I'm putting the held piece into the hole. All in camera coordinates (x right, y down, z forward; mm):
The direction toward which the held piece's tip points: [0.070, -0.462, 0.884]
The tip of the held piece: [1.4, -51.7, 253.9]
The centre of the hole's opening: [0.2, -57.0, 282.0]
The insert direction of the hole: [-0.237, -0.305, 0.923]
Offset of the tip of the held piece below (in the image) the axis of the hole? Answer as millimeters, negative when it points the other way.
-4
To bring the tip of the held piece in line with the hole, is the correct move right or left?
Right
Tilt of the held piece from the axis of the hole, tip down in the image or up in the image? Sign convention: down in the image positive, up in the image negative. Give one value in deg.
-9
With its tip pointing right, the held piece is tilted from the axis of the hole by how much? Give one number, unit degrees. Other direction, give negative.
+18
